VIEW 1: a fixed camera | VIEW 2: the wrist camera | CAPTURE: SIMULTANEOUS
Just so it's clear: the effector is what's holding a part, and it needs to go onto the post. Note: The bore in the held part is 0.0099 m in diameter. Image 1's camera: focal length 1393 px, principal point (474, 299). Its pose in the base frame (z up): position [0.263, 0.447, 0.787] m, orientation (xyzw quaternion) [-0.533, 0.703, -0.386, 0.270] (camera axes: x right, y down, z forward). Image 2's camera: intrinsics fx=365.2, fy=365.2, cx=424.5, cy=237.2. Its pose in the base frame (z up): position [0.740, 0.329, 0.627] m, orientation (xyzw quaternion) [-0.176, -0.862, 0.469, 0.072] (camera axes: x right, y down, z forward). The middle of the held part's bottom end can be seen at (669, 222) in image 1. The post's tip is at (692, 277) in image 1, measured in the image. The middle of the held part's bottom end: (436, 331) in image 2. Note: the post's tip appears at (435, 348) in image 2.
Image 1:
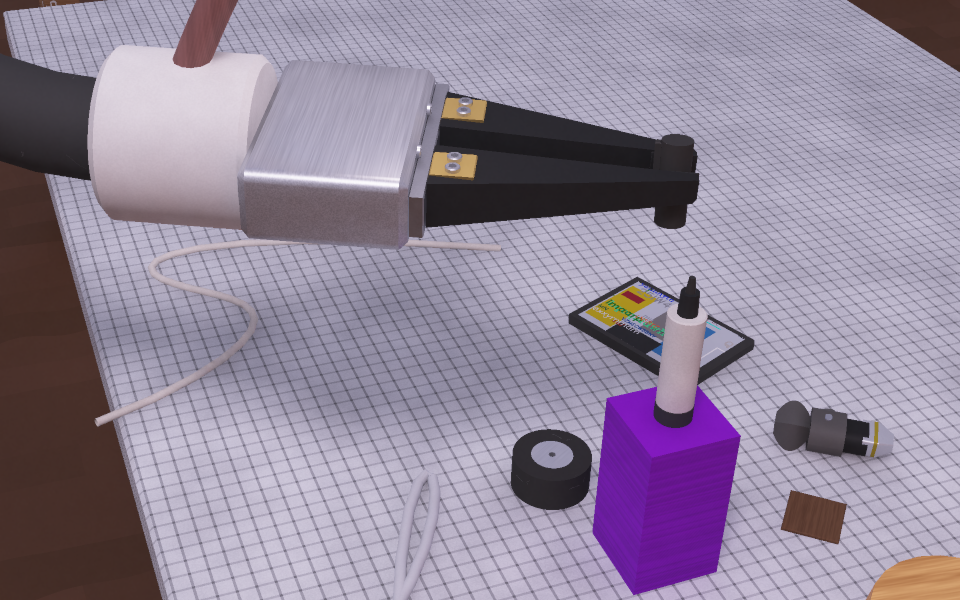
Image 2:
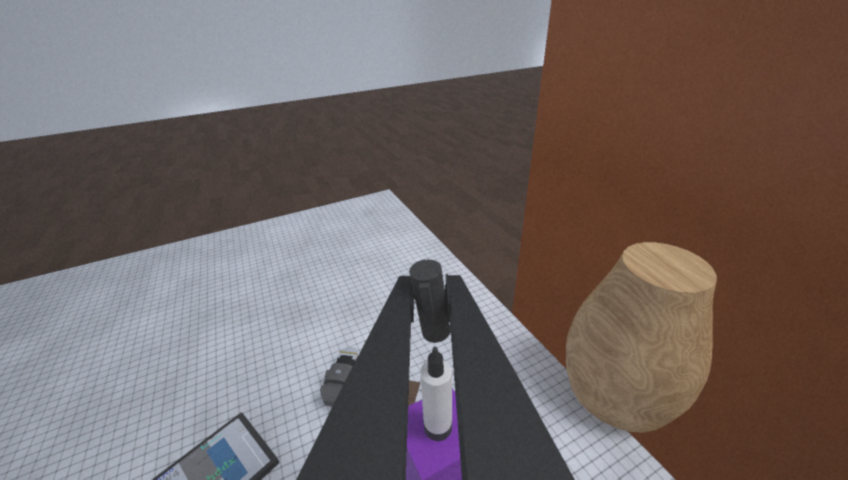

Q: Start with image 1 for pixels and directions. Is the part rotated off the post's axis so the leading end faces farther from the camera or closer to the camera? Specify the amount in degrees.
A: Closer, 5.3°

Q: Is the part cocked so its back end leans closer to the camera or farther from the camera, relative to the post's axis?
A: Farther

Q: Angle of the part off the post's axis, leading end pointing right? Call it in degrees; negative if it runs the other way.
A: +1.5

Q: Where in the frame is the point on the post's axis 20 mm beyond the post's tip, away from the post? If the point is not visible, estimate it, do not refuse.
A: (698, 235)

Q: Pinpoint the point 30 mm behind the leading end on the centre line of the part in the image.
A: (676, 153)

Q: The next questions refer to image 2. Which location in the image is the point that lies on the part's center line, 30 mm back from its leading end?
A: (427, 280)

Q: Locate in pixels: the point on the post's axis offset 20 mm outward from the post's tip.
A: (434, 320)

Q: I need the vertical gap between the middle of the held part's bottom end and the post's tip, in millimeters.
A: 26 mm

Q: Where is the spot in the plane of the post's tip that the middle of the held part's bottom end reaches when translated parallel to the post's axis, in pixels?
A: (437, 368)

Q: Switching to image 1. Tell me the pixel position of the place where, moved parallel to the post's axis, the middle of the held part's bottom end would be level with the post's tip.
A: (662, 276)
